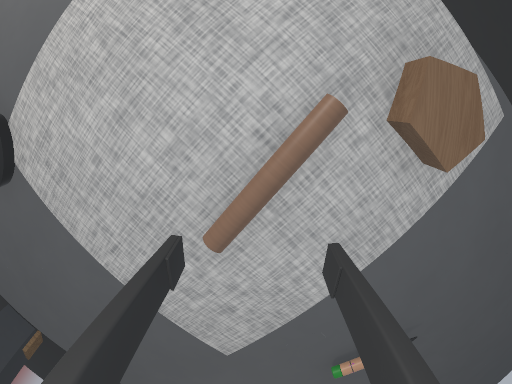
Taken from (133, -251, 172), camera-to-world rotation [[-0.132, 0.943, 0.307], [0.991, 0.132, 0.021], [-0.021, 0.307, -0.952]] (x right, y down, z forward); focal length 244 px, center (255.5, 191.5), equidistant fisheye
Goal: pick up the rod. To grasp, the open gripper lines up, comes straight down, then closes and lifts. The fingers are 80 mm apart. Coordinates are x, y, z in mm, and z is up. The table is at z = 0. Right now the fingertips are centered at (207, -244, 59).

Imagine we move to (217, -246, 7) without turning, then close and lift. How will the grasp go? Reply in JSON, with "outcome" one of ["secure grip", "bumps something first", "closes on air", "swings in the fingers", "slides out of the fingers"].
{"outcome": "secure grip"}

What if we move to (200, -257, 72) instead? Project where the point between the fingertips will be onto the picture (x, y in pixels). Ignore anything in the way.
(229, 255)

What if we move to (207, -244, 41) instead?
(255, 241)

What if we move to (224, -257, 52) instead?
(229, 271)

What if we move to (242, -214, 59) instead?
(294, 305)
